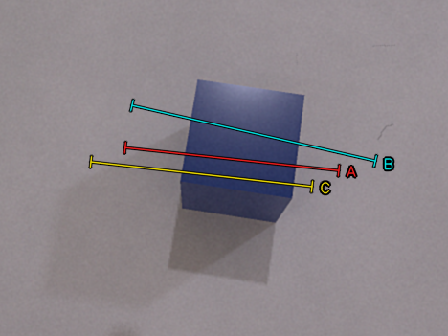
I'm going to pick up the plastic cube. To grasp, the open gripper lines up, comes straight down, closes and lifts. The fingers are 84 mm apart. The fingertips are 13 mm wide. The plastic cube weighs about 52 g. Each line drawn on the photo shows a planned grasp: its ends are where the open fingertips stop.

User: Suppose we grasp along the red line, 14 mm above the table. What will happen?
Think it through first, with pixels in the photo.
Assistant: Open fingertips: (125, 147) and (338, 170)
Way in: clear.
The fingers overlap it by 24 mm from their tips.
Width at the pads: 38 mm
Once gripped, the pads press on it head-on.
Weight: about 52 g
Center of mass: (239, 155), 1 mm horizontally from the middle of where it's gripped
The pads can hold that.
Answer: It's held firmly, and lifts cleanly.
